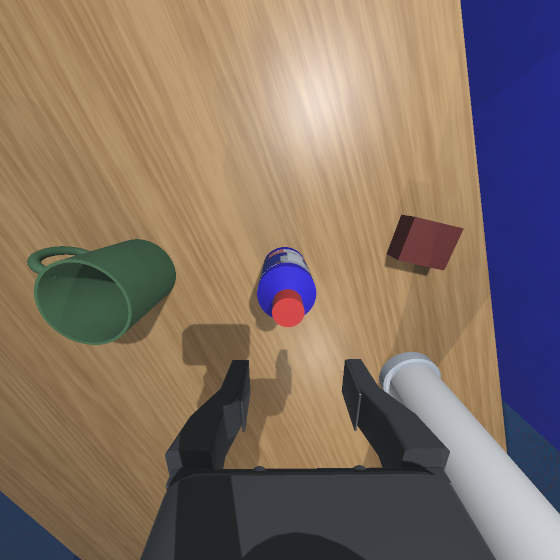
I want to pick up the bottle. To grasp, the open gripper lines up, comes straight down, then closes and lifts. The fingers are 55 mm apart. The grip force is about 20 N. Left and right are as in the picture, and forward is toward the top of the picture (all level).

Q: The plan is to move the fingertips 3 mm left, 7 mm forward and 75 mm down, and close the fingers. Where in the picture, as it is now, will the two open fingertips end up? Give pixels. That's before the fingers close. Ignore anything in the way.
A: (255, 309) and (318, 308)

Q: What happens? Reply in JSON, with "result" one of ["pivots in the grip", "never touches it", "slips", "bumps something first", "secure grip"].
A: {"result": "secure grip"}

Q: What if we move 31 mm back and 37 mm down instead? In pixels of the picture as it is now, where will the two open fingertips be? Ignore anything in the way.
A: (256, 375) and (327, 375)

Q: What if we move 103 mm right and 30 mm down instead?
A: (399, 345) and (476, 345)
